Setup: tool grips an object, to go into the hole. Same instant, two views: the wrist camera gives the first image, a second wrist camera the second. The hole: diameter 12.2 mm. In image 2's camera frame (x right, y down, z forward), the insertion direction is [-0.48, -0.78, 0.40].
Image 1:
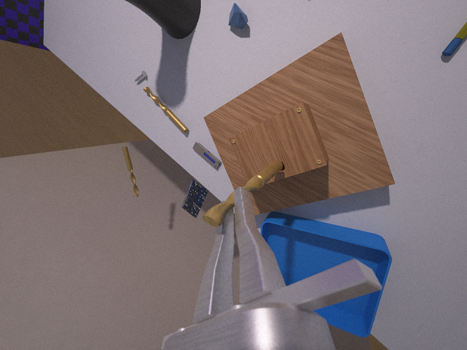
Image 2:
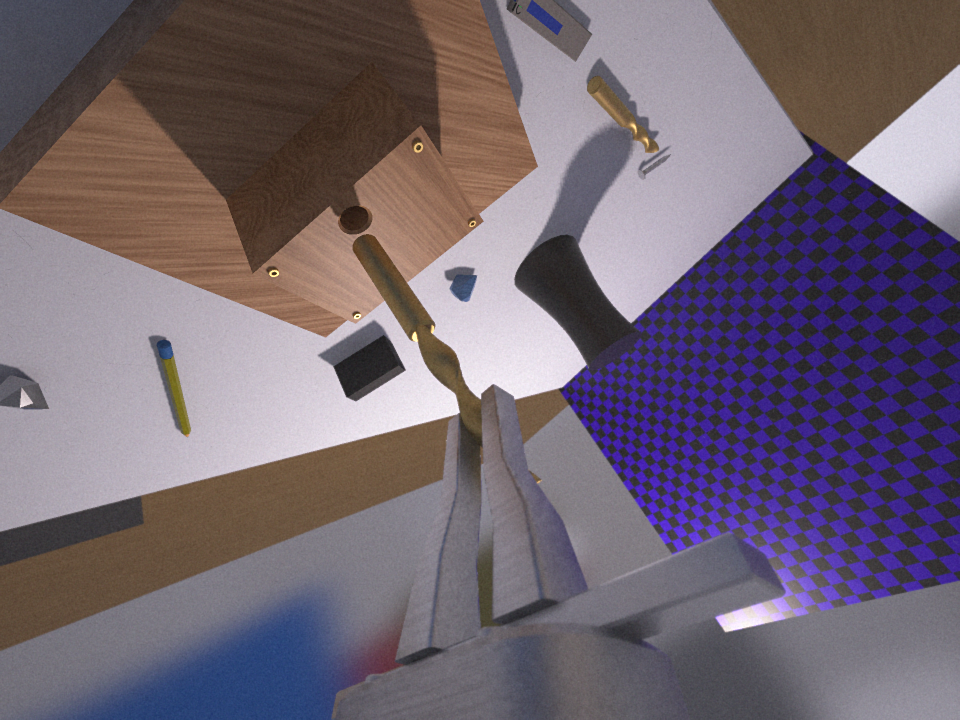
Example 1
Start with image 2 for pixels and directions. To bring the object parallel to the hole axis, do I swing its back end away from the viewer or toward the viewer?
Away

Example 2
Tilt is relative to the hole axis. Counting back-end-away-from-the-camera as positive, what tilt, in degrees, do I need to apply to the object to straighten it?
2 degrees

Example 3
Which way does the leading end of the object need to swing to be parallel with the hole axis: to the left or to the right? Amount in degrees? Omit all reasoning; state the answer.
Right, 4°

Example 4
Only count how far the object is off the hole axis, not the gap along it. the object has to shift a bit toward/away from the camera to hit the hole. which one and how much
toward, 4.6 mm

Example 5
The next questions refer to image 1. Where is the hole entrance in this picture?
x=278, y=167

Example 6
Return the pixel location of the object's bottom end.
x=277, y=165

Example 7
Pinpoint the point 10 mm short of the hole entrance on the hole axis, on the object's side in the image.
x=276, y=169

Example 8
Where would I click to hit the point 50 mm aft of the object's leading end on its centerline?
x=259, y=180

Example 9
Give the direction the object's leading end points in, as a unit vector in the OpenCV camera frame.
[0.50, -0.30, 0.81]

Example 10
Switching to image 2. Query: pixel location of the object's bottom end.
x=364, y=243

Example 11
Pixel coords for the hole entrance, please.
x=355, y=220

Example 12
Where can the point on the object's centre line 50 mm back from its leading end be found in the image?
x=419, y=326

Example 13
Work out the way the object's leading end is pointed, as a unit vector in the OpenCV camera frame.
[-0.53, -0.73, 0.43]

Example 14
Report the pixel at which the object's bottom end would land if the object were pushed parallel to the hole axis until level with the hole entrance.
x=356, y=229

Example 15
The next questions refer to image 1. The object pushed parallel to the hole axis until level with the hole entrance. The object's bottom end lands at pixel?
x=279, y=163

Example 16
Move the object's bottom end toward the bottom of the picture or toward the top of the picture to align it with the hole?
Down

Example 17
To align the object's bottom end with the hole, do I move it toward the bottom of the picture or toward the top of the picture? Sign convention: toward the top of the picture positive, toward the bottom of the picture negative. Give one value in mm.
-4.8
